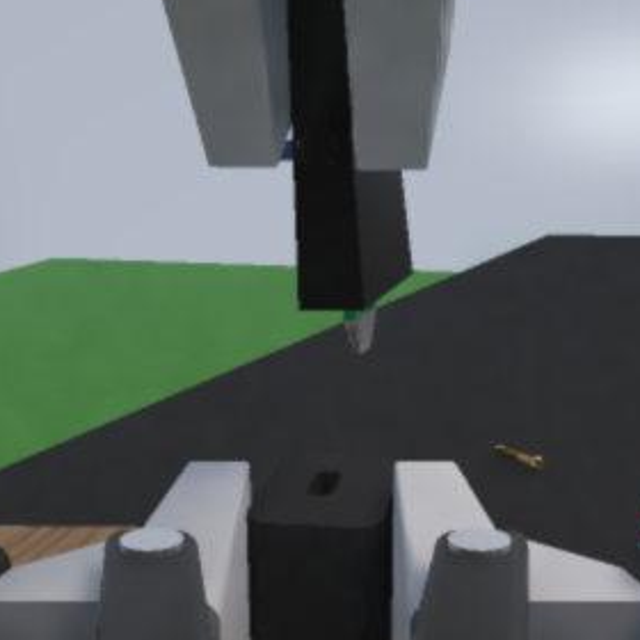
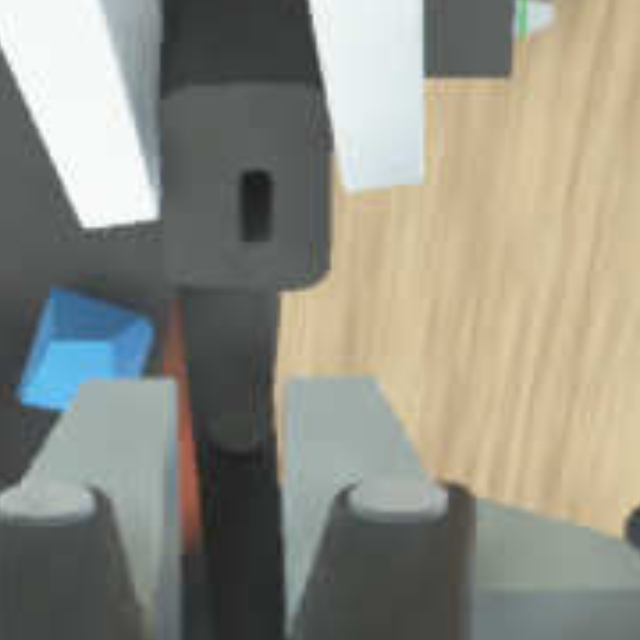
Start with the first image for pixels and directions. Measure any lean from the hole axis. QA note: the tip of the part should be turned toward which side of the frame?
Left

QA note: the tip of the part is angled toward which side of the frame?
Right

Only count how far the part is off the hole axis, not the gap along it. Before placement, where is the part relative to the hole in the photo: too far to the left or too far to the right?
It's too far to the right.

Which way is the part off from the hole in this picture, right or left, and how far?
Right, 4 mm

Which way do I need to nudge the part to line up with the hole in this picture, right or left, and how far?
Left, 4 mm

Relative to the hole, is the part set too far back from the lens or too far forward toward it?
Too far forward toward the lens, 1 mm.
